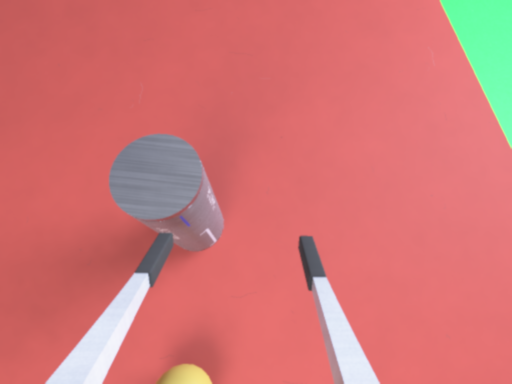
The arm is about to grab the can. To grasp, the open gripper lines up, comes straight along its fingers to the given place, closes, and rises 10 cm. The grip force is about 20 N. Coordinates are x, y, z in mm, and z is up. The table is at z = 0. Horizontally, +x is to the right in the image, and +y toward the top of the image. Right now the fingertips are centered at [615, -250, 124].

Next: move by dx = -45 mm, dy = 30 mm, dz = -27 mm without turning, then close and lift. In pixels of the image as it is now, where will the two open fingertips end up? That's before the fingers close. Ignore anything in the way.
[121, 202] and [224, 204]

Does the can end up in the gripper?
Yes

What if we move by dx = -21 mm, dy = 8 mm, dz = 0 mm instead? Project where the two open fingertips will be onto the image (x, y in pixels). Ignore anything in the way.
[138, 225] and [261, 228]

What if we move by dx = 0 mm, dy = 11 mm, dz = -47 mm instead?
[191, 235] and [288, 237]
